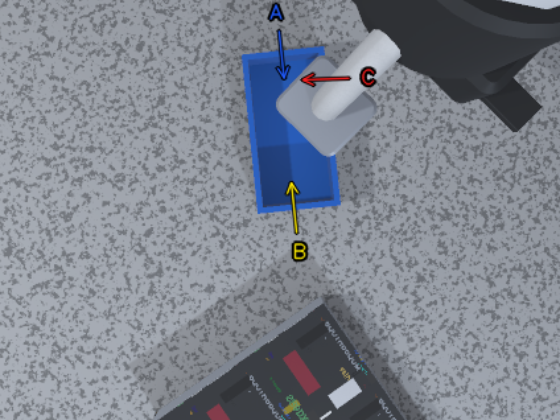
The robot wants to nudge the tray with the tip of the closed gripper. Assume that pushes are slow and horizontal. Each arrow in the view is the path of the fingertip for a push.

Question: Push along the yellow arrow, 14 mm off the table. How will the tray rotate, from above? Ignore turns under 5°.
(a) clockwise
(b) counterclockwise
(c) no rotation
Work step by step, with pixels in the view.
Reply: The push goes from (296, 232) to (291, 182).
In the view, it goes mostly up.
The center of mass is at (290, 131).
The push's line passes through the center of mass.
Pushing up, through the center of mass, slides it with almost no turn.
Answer: c
